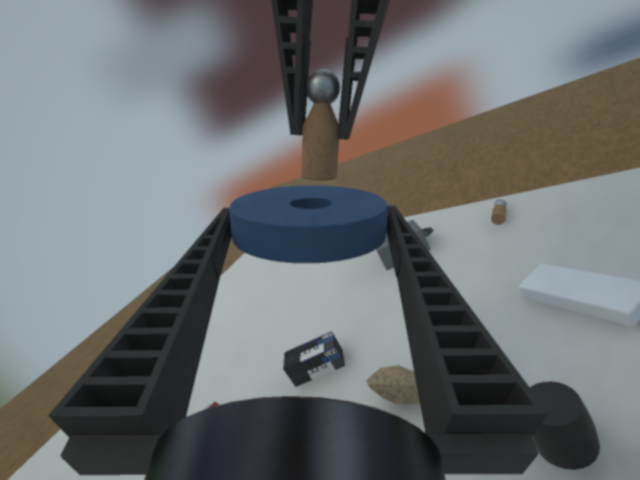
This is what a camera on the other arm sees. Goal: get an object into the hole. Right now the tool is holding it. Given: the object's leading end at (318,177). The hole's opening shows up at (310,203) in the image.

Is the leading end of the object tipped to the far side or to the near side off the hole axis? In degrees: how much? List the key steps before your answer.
If it were straight, the object would be seen about 79° from end-on
It's seen about 80° from end-on
Its back end leans 80 - 79 = 1° to the far side, so its leading end points to the near side
=> 1 degree to the near side
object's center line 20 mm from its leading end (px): (320,132)
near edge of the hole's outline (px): (310,208)
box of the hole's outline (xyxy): [289, 197, 332, 208]
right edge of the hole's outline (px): (332,202)
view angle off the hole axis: 75 degrees
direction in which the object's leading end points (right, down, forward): [-0.05, 0.95, 0.32]

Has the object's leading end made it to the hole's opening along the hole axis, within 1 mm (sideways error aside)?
no
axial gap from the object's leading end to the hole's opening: 11.9 mm
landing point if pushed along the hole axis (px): (319,202)
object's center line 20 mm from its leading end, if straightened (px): (318,132)
